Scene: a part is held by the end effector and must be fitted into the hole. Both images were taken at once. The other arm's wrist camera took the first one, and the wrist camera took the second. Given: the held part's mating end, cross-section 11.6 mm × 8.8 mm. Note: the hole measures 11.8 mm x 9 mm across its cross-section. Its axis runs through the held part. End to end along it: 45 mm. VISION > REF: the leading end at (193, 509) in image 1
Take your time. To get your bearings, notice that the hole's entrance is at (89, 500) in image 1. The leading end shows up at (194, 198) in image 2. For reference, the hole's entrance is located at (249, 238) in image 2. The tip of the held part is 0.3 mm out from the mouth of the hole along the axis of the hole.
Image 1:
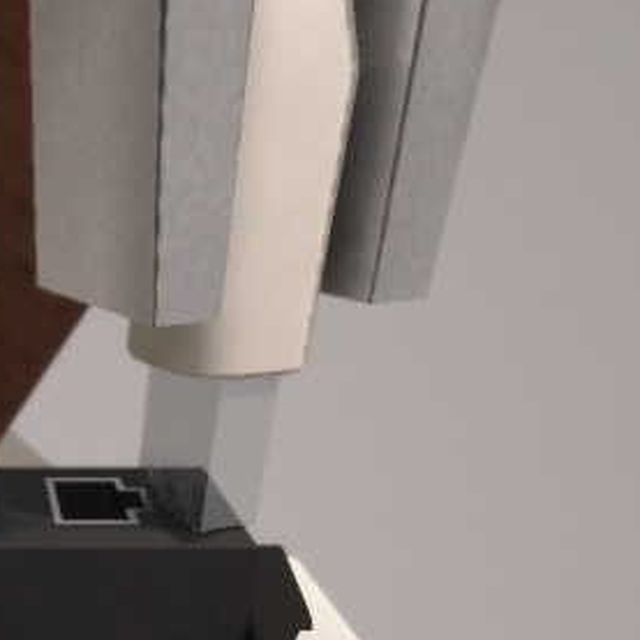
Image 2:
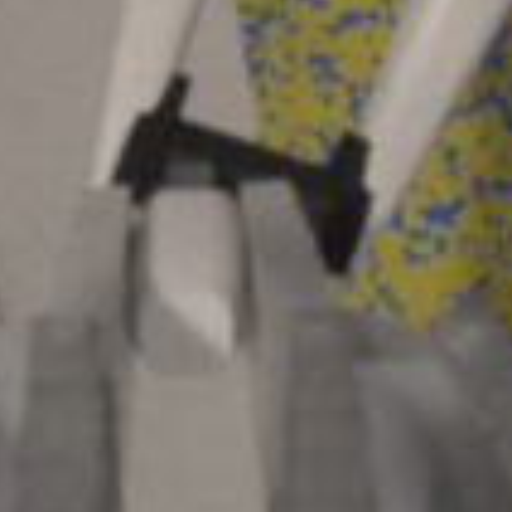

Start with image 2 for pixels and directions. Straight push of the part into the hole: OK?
Not yet. Twist the part 23° clockwise, as seen from its back end. Shift the part 8 mm right and 7 mm away from the camera. Then push it straight in.
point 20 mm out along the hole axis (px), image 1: (102, 304)
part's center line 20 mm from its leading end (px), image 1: (221, 307)
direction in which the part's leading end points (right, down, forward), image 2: [0.07, -0.39, 0.92]
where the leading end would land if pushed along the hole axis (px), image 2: (194, 198)
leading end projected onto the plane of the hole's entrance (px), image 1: (193, 511)
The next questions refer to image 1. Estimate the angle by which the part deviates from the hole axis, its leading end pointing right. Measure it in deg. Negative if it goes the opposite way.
-1
